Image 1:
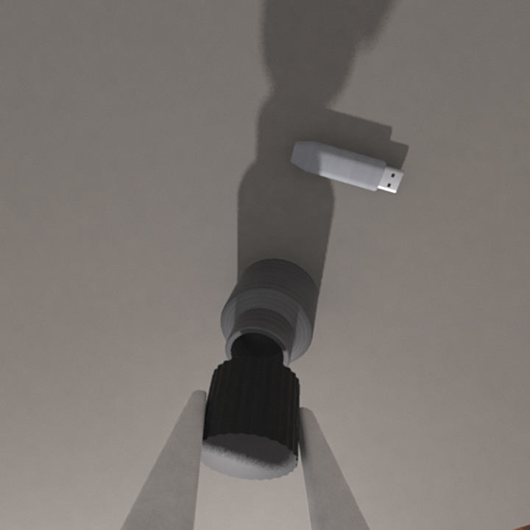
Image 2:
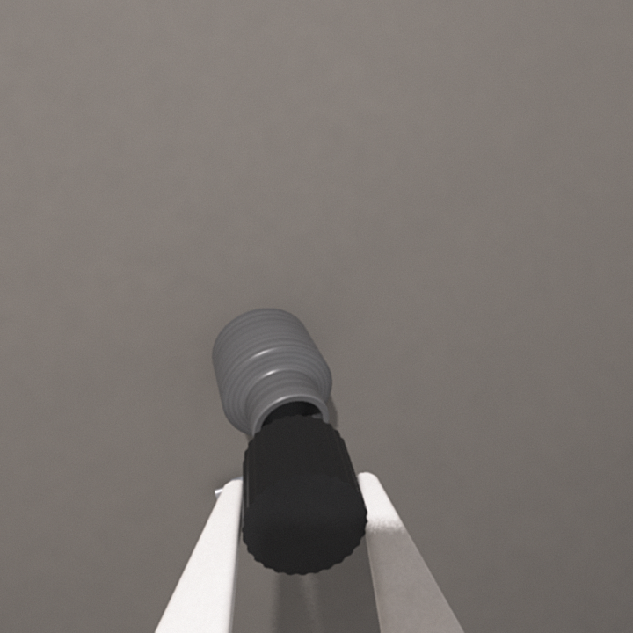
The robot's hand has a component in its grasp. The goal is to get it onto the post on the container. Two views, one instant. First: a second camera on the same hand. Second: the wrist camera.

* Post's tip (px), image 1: (256, 355)
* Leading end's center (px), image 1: (255, 382)
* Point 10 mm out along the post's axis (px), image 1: (250, 374)
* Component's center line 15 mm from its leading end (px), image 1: (250, 427)
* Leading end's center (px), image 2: (295, 460)
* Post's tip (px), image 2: (292, 426)
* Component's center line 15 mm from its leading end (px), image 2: (301, 498)
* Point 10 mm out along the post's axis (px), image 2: (301, 450)
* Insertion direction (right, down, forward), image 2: [-0.31, -0.47, 0.82]
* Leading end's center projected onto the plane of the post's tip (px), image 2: (284, 429)
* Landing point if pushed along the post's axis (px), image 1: (263, 357)
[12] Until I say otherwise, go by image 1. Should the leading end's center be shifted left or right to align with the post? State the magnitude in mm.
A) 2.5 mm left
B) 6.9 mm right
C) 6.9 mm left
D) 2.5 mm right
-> A
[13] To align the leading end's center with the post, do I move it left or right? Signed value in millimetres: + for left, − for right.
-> 2.5
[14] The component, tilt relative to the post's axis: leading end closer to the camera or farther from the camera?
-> Closer
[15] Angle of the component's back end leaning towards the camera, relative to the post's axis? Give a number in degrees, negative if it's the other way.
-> -12
